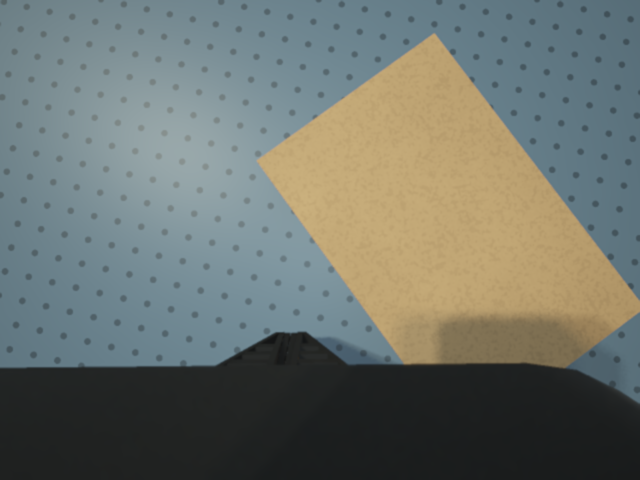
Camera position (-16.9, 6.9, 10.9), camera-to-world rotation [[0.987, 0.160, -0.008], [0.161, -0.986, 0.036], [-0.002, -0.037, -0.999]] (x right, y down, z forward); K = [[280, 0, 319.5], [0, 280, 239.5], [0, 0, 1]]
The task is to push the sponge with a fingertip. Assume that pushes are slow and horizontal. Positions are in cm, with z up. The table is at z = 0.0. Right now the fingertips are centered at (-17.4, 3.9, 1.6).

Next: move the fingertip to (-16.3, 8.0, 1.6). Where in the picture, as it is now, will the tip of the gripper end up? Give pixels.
(344, 222)

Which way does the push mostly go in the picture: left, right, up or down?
up

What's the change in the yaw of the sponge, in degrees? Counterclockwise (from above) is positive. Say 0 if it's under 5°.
-19
